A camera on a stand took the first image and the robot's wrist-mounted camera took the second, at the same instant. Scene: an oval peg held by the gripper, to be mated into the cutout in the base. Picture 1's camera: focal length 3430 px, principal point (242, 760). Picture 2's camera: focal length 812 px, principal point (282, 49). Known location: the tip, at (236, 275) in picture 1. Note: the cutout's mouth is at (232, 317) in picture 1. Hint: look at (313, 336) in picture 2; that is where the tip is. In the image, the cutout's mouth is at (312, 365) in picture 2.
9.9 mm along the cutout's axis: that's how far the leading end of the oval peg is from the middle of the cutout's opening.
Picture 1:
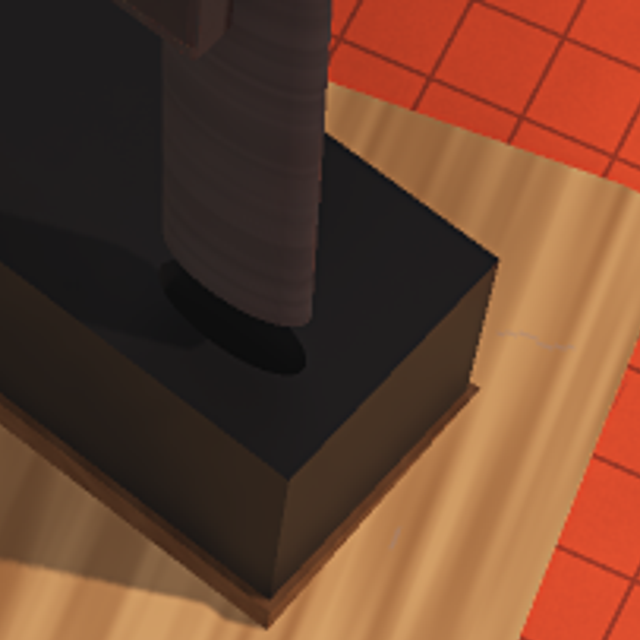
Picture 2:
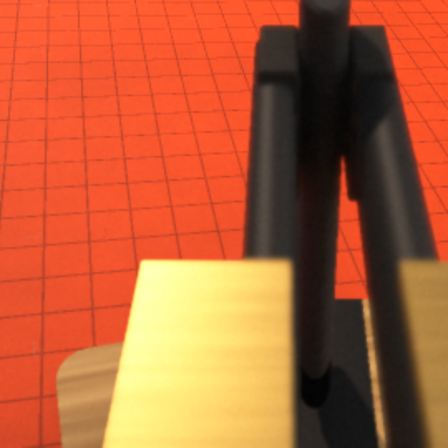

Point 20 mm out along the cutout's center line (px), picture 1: (242, 230)
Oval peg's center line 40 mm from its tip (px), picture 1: (243, 75)
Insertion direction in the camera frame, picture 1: [-0.07, 0.41, 0.91]
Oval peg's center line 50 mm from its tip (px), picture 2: (318, 169)
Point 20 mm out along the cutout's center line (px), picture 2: (314, 304)
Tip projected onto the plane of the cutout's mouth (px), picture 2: (312, 365)
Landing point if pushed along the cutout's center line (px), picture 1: (231, 316)
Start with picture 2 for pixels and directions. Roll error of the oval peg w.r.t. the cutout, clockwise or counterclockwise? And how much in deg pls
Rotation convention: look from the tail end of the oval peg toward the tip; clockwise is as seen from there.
0 deg
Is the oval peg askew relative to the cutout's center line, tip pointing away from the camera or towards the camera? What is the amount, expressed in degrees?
Away, 3 deg
